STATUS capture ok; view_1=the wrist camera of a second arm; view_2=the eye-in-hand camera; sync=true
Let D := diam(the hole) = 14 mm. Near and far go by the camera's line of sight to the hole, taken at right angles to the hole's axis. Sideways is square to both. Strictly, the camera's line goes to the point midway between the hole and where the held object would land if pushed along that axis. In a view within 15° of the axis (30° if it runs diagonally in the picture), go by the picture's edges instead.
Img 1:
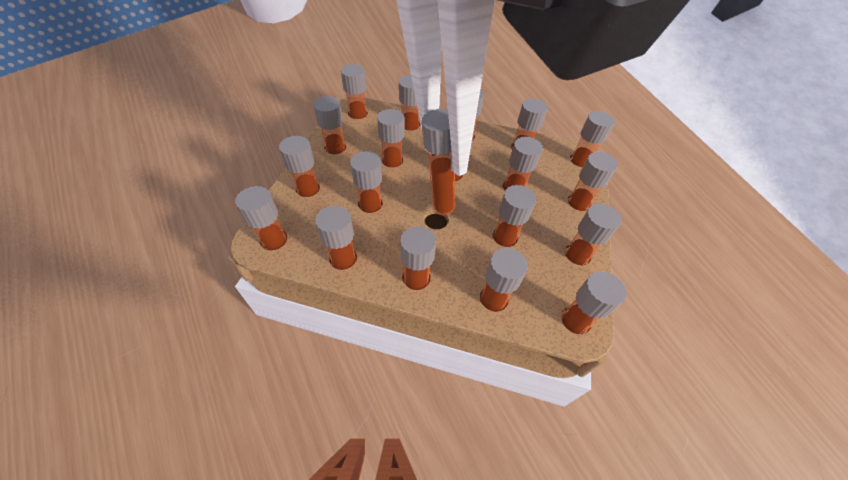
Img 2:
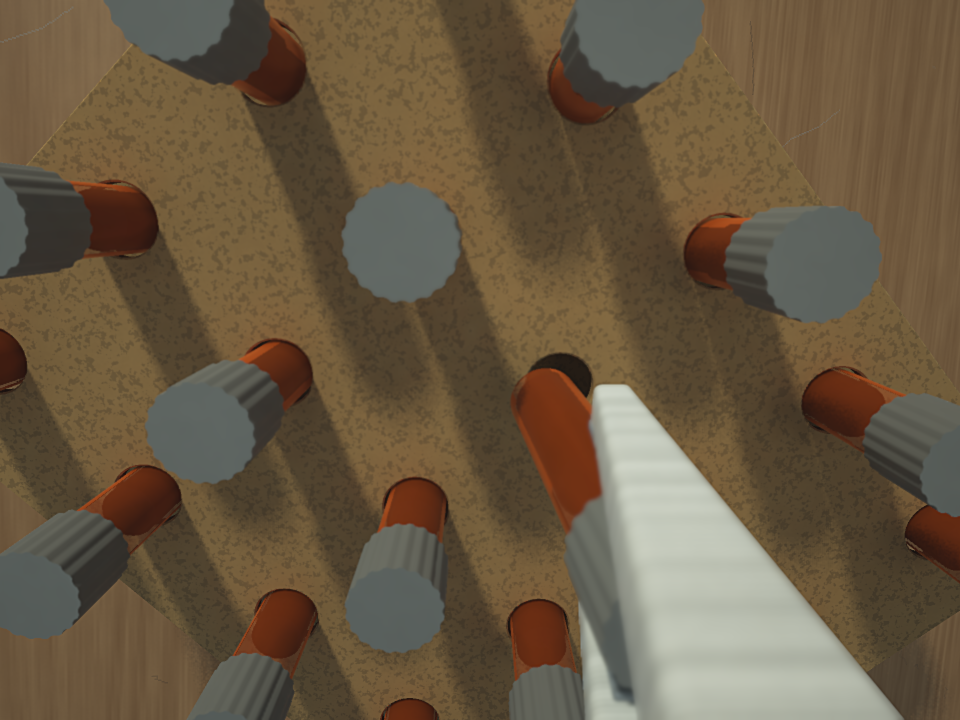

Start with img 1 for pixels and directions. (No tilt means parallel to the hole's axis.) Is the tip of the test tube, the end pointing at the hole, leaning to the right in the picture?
Yes
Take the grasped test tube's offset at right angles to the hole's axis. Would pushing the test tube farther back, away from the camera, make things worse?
Yes
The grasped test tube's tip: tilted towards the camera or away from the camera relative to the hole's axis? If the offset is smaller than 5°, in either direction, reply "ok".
ok
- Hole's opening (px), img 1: (436, 219)
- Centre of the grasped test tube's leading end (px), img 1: (444, 207)
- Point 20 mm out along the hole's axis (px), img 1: (438, 195)
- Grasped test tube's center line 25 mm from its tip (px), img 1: (442, 175)
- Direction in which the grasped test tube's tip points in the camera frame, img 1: [0.08, 0.58, 0.81]
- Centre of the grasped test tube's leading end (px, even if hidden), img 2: (542, 398)
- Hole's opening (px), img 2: (559, 387)
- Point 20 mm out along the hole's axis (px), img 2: (576, 421)
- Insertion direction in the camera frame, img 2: [-0.01, -0.24, 0.97]
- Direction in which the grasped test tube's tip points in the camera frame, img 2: [-0.12, -0.29, 0.95]
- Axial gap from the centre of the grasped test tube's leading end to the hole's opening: 8.1 mm
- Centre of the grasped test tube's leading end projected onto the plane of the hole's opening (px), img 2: (538, 386)
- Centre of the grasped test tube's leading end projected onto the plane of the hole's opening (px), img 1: (442, 216)
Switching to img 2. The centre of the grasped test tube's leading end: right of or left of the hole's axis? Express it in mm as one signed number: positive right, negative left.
-4.0
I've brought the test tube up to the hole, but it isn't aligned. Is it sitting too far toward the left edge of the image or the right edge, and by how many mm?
The left edge, 4.0 mm
